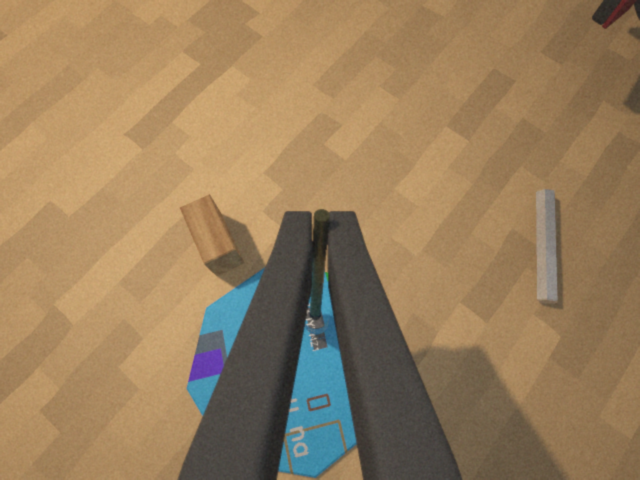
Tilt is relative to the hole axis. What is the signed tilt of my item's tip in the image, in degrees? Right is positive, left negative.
-2°
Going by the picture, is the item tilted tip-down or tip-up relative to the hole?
tip-down
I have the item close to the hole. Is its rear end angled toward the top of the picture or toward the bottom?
Top
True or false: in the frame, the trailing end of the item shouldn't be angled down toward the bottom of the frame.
False
